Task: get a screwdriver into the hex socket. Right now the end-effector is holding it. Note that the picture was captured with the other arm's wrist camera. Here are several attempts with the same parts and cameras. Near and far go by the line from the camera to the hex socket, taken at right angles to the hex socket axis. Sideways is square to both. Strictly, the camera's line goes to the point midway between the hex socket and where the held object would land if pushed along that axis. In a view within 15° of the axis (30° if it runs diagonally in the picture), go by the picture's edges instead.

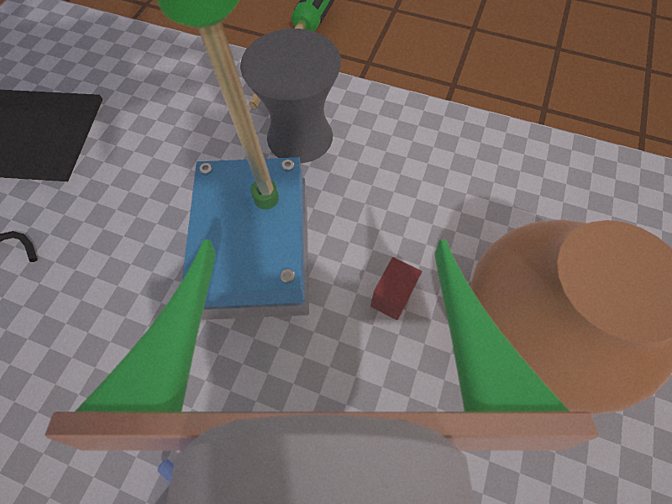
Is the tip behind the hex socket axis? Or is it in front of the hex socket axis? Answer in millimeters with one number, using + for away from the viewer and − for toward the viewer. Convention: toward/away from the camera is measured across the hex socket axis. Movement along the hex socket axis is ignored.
-8.6
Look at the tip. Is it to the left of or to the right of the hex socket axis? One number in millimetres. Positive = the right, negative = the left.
1.1
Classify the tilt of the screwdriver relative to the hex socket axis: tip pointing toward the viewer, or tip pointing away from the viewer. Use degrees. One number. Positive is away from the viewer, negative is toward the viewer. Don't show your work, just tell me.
1
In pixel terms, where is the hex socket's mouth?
[263, 188]
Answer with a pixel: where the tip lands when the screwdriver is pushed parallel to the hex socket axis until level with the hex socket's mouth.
[270, 203]

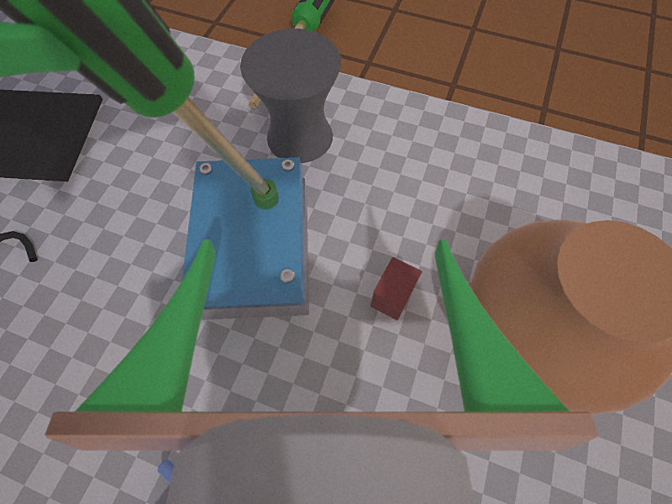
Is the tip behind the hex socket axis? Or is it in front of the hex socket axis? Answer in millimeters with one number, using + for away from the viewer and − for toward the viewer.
-1.2
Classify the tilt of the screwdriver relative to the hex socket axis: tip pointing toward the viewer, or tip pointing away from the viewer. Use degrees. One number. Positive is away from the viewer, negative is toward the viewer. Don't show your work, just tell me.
12
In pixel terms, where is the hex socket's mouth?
[263, 188]
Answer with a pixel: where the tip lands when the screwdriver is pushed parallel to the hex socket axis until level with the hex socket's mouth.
[263, 191]

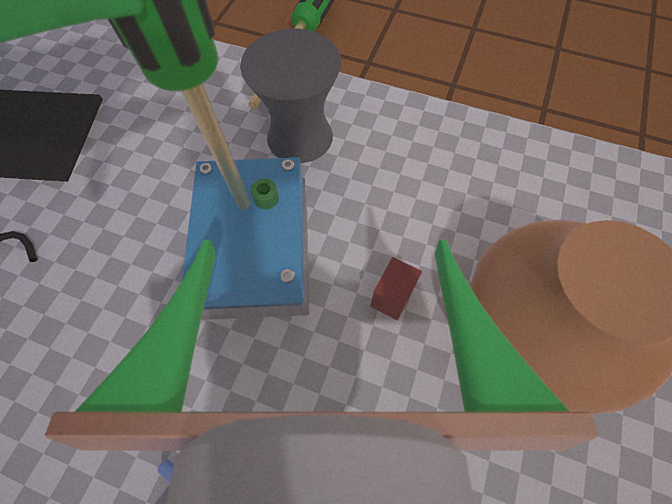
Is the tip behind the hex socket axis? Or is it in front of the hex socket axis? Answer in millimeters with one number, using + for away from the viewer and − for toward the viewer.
-4.8
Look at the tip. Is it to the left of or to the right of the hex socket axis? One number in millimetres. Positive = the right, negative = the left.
-10.1
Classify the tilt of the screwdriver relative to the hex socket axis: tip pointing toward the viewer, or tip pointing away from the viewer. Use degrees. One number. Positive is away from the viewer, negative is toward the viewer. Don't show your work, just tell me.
6
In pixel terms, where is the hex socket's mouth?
[263, 188]
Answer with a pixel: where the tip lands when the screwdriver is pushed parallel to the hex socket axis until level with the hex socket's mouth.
[244, 204]

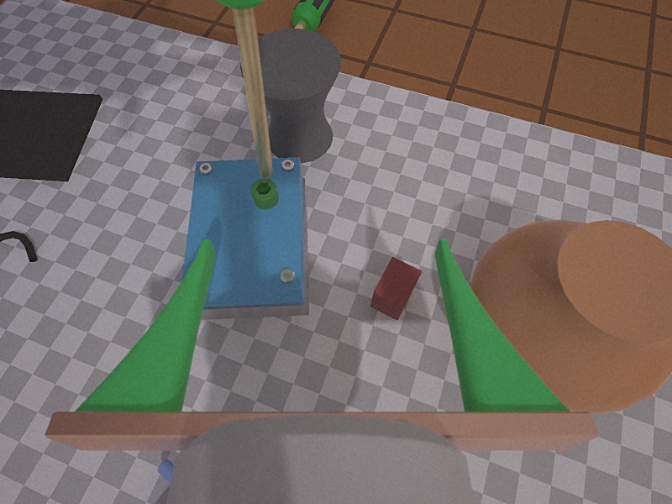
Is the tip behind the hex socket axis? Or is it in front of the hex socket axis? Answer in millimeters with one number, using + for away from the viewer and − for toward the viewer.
4.9
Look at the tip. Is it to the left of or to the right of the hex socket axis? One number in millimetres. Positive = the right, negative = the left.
2.9
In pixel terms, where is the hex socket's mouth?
[263, 188]
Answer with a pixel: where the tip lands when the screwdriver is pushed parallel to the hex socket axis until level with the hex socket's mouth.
[267, 178]

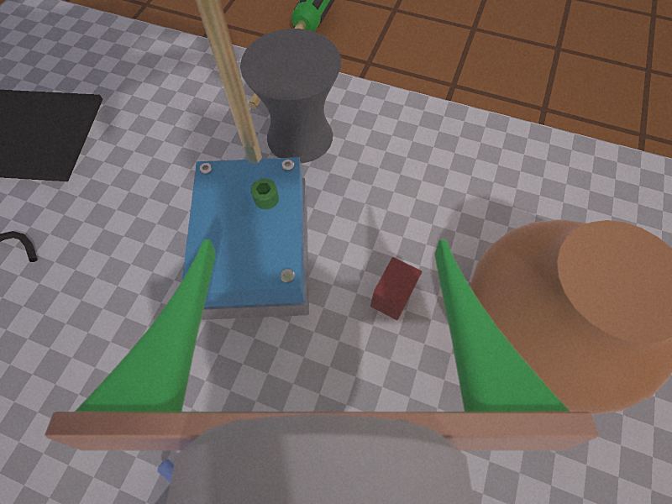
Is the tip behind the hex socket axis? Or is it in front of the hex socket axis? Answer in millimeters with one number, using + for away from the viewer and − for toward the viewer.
0.0
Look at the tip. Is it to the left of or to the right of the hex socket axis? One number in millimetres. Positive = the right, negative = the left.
0.0
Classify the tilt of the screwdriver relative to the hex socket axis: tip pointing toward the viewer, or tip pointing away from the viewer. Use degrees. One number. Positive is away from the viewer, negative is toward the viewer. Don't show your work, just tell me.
0
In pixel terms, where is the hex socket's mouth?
[263, 188]
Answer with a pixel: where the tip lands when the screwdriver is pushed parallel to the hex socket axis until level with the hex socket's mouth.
[263, 188]

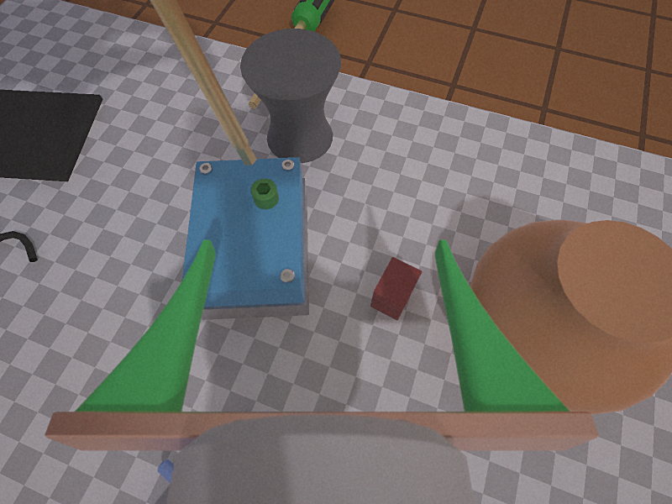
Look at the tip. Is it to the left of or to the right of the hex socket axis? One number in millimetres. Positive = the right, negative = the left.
-2.0
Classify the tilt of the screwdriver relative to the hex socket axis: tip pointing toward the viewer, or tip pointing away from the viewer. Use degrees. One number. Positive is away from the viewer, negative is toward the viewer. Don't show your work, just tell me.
-5
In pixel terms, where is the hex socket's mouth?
[263, 188]
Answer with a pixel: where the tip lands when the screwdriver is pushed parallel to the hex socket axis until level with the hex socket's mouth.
[258, 189]

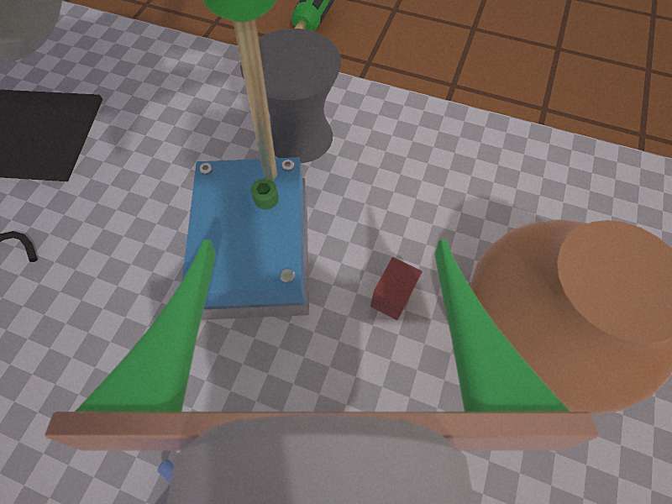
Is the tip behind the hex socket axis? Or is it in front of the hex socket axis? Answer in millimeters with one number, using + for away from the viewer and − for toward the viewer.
1.9
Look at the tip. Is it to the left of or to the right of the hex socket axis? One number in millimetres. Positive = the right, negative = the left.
4.4
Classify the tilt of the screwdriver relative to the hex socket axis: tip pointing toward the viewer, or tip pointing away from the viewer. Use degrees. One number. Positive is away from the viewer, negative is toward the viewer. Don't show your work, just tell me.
3
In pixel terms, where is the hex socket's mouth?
[263, 188]
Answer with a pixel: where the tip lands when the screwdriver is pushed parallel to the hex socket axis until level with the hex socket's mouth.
[272, 182]

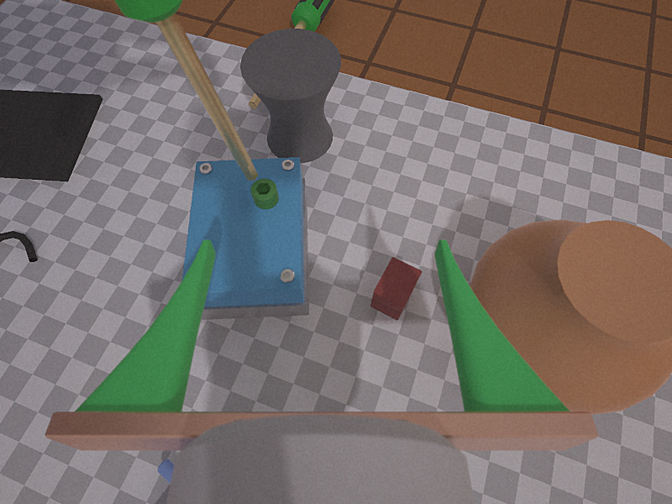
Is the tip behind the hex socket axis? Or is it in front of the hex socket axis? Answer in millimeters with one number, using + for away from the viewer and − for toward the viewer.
6.3
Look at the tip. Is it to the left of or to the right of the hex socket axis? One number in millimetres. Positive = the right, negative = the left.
-3.1
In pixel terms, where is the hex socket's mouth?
[263, 188]
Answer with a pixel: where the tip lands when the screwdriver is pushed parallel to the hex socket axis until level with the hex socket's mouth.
[253, 179]
